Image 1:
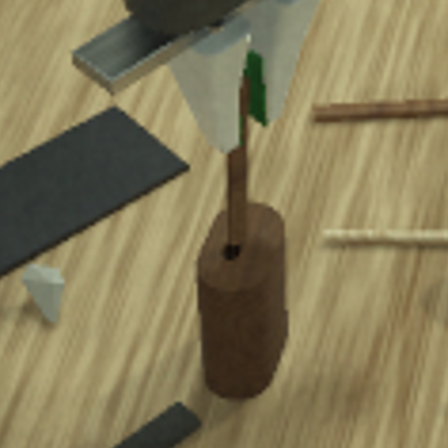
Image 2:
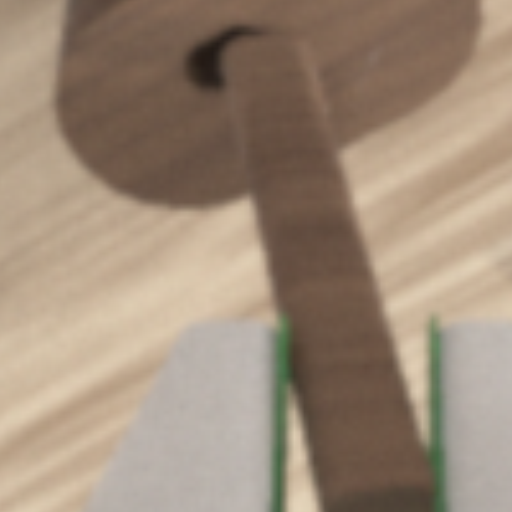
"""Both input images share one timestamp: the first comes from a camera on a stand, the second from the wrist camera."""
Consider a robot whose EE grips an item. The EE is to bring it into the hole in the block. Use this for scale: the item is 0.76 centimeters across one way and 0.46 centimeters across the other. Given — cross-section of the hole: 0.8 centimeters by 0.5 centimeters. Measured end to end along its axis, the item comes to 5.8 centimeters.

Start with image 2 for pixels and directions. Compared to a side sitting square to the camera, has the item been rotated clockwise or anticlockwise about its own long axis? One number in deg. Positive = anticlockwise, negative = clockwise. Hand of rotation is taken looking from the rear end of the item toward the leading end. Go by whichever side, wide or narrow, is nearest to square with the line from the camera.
-11

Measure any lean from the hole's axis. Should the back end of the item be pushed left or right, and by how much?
Left, 6°

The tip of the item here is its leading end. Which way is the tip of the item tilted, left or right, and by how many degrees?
Left, 6 degrees

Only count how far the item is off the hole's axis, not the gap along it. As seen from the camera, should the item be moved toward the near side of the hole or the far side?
far

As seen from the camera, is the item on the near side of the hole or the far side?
near

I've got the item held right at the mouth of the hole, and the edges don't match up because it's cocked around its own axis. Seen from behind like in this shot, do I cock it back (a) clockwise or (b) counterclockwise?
b

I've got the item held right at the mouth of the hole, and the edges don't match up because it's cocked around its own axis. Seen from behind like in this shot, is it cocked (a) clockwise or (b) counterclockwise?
a

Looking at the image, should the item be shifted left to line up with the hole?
Yes

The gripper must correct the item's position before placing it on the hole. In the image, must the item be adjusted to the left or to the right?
To the left

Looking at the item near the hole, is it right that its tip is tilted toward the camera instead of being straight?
No

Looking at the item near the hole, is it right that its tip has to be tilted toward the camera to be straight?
Yes
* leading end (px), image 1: (237, 238)
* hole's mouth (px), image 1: (231, 250)
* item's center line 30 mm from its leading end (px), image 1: (237, 159)
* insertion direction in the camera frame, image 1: [0.01, 0.77, 0.63]
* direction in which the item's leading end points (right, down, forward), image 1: [-0.03, 0.85, 0.53]
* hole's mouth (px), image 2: (225, 60)
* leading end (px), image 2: (265, 58)
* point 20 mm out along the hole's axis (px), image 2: (224, 200)
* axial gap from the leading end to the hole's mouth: 2 mm
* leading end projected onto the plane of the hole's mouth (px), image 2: (265, 47)
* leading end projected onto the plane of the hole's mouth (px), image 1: (237, 242)
